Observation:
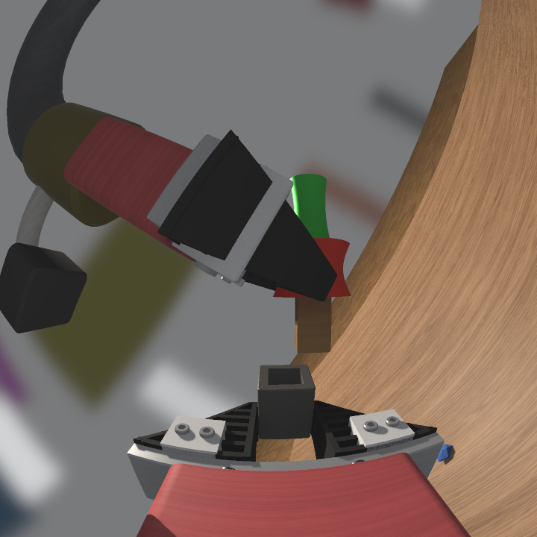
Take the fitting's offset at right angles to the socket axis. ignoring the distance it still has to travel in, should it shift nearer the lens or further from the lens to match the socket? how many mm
nearer the lens, 3.9 mm
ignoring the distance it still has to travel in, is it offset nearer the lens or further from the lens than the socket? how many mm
further from the lens, 3.9 mm
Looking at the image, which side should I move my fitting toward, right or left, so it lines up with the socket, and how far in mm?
Left, 10.2 mm
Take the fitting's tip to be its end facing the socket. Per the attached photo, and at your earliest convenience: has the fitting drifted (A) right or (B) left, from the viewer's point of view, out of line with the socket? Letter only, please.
A
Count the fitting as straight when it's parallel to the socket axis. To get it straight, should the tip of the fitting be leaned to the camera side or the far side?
Lean it 8.4° to the far side.
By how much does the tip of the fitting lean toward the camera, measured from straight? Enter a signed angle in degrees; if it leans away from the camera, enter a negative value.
8.4°
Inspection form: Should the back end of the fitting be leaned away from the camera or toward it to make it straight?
The back end should be leaned 8.4° toward the camera.
